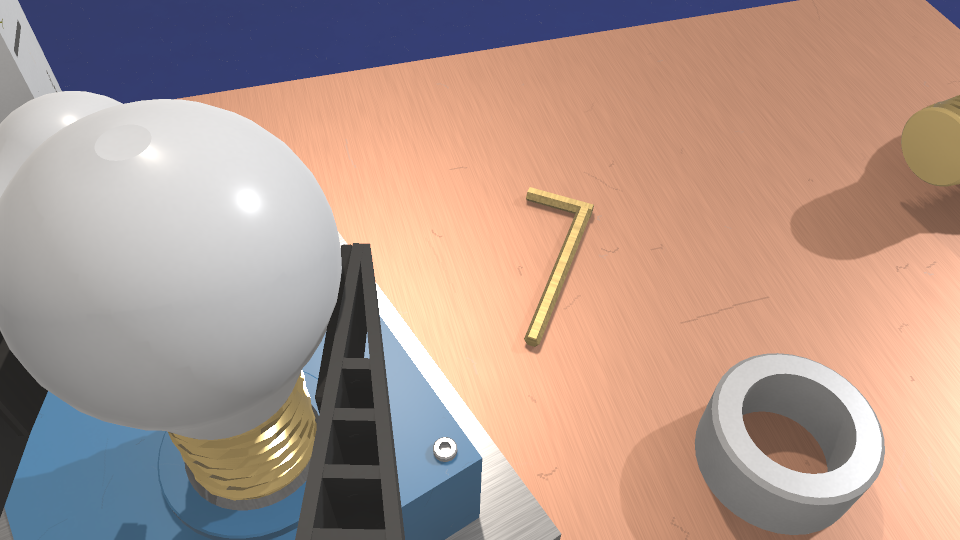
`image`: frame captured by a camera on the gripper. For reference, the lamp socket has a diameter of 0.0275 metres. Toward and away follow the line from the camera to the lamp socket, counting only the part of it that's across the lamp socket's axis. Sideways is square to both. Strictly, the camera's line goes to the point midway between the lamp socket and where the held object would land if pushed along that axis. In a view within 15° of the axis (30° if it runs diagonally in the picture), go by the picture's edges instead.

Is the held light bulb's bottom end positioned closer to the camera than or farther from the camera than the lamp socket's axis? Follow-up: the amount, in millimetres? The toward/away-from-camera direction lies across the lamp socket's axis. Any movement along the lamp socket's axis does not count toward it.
Farther, 0.3 mm

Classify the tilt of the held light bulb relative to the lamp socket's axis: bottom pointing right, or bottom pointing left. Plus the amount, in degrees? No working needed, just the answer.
0°

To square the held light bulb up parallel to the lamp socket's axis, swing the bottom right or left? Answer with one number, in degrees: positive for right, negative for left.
0

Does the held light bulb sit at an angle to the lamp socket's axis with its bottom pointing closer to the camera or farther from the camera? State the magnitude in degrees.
0°
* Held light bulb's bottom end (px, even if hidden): x=254, y=441
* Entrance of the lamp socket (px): x=254, y=444
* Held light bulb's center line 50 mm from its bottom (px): x=187, y=288
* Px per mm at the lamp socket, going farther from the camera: 4.3
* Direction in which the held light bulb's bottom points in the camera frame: [-0.01, 0.64, 0.77]
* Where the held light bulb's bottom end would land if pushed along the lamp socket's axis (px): x=255, y=442
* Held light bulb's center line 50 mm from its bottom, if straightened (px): x=188, y=289
